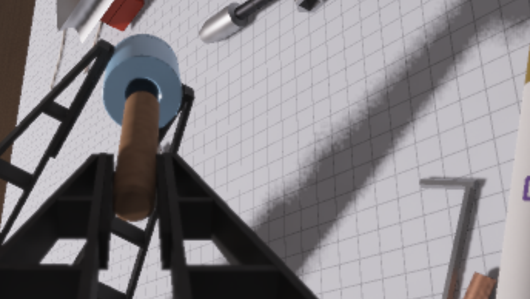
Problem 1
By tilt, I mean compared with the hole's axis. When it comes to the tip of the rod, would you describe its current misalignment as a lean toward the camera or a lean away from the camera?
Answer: Toward
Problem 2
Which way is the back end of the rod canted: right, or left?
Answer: It's canted left.
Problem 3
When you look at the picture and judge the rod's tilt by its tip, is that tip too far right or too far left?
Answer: The tip is too far right.
